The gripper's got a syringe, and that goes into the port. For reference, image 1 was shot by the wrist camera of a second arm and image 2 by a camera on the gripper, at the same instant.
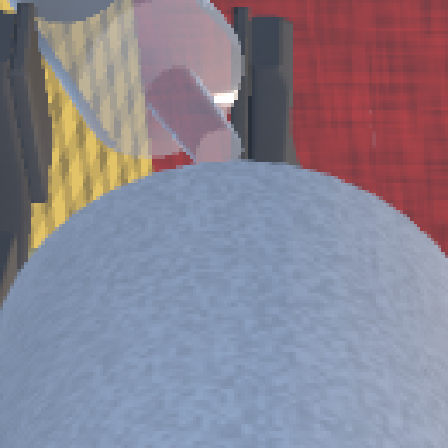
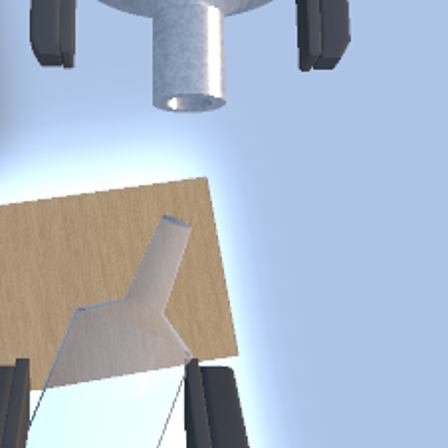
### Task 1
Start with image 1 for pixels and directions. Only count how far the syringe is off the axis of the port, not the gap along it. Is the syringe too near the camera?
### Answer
No
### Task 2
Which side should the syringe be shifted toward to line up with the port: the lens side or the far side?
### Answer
the lens side
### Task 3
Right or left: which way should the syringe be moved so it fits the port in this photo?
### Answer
right
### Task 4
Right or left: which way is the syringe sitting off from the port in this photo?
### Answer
left
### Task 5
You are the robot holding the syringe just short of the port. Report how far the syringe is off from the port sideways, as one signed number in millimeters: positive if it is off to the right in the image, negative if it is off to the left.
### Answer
-1.7 mm
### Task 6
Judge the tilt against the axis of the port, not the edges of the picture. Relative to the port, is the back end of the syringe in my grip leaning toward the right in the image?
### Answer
No
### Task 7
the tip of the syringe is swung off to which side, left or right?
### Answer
right
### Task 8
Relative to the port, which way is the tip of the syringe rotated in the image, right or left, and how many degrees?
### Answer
Right, 22 degrees
